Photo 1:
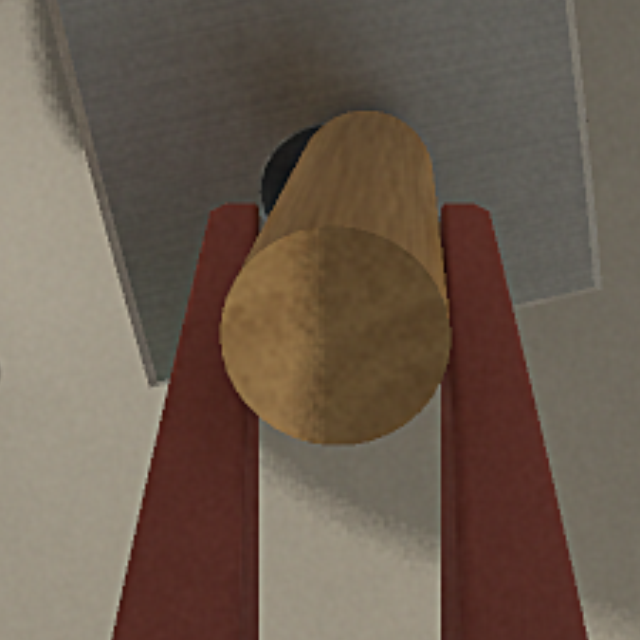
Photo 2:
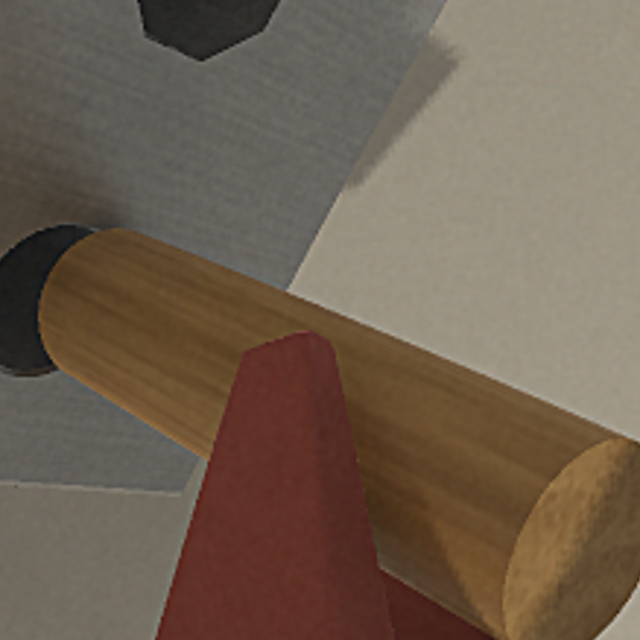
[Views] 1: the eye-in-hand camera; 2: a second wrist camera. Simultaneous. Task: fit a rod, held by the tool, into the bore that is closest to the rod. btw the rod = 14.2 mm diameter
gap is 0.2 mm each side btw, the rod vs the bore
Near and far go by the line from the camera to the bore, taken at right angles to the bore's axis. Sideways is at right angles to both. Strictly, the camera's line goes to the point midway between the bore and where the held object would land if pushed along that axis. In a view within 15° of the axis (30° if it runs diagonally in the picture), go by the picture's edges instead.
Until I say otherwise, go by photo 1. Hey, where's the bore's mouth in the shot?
[328, 190]

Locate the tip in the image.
[366, 176]

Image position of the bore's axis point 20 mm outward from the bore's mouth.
[354, 265]

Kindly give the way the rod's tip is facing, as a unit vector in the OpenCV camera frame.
[0.05, -0.26, 0.96]

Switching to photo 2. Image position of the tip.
[109, 306]

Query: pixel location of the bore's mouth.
[50, 301]

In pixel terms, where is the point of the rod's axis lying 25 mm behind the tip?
[275, 390]

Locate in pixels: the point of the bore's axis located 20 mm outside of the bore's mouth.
[178, 417]

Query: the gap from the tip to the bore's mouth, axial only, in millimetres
2.9

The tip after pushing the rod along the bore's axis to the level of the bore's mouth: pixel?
[92, 291]

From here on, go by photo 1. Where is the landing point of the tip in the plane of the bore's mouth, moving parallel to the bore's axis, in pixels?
[361, 167]

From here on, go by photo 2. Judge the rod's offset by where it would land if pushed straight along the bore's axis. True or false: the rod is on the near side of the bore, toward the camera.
False

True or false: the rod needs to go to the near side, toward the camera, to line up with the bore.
True

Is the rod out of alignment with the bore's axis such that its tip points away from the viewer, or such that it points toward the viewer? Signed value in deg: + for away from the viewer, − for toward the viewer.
12

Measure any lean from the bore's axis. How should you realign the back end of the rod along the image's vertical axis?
Tilt it down

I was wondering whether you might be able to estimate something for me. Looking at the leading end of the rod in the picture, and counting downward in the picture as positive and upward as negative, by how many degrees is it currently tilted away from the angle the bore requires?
+7°

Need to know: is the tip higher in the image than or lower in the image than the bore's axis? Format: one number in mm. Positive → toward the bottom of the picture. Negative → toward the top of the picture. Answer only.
-3.2

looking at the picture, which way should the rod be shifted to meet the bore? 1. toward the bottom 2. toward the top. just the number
1

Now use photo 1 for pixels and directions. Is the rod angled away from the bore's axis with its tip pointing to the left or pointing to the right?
right

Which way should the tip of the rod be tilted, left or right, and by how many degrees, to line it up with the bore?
Left, 6 degrees
